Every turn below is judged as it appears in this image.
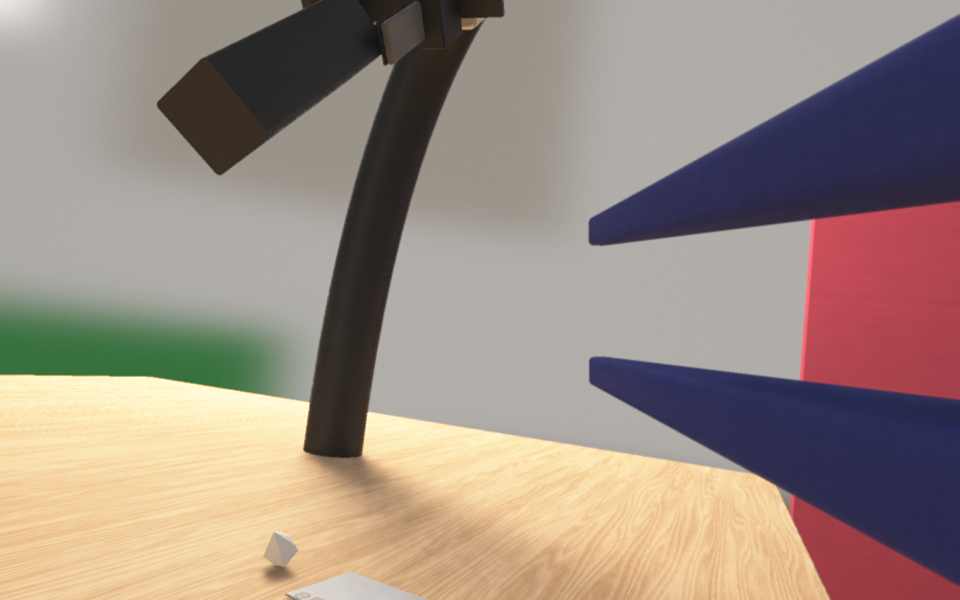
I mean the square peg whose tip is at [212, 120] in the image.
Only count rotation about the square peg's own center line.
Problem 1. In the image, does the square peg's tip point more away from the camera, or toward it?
Toward
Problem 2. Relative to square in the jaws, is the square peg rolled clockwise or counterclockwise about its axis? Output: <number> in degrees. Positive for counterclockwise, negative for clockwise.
+31
